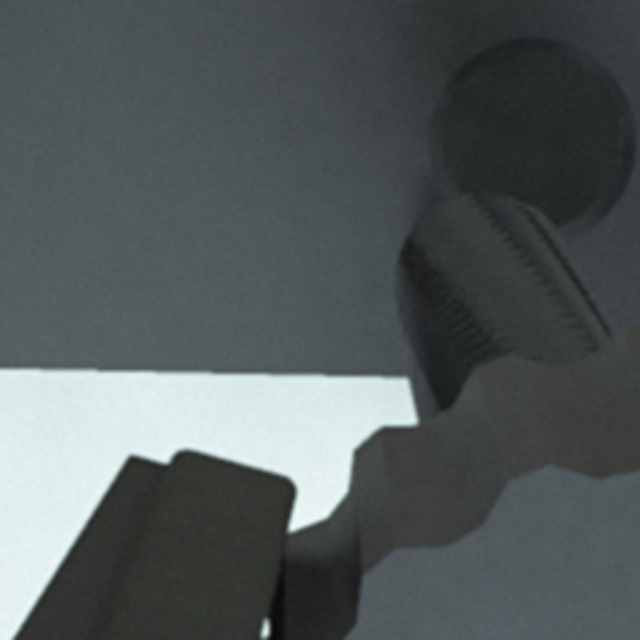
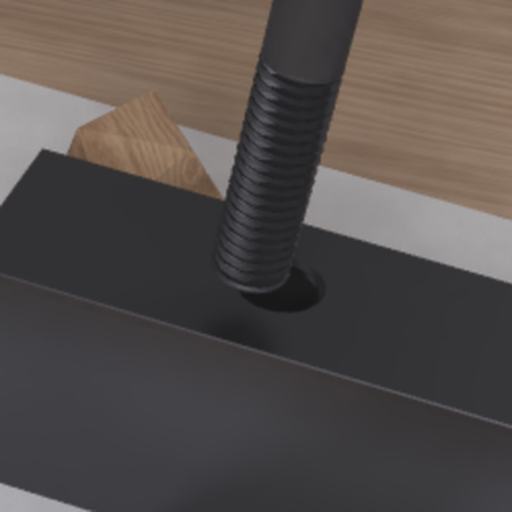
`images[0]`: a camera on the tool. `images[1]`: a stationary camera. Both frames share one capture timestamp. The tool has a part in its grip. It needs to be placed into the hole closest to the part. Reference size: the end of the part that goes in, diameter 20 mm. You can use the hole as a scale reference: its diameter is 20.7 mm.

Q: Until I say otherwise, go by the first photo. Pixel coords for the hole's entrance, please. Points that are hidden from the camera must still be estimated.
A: [532, 145]
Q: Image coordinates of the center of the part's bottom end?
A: [481, 279]
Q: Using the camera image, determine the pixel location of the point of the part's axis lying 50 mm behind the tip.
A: [533, 425]
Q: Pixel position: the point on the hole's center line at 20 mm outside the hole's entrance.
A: [539, 182]
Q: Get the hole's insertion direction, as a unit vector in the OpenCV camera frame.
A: [-0.05, -0.42, 0.90]
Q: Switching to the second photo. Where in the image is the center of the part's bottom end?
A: [249, 269]
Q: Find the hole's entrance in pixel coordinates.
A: [279, 283]
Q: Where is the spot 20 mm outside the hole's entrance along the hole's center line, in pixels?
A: [290, 219]
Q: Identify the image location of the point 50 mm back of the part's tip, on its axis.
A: [292, 101]
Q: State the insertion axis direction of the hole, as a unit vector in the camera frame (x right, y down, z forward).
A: [-0.12, 0.72, 0.68]
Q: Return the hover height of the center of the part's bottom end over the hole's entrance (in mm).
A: 11.4 mm
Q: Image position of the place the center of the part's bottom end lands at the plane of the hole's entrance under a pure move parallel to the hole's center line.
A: [243, 305]
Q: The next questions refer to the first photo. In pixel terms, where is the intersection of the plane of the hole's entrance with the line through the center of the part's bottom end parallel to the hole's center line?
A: [480, 253]
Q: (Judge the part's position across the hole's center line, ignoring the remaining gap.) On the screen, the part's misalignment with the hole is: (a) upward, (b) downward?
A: (b) downward
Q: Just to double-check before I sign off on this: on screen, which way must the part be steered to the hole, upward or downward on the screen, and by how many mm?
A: Upward, 12.4 mm
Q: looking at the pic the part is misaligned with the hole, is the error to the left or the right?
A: to the left
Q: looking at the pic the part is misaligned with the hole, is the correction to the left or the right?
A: to the right
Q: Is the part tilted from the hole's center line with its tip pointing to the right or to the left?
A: left
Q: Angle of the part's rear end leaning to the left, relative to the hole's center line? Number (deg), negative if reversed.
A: -4
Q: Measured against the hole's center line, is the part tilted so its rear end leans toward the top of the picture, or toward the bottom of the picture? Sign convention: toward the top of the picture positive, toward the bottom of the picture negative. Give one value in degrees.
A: 0
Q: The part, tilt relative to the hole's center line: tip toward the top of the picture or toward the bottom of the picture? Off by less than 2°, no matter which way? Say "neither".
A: neither
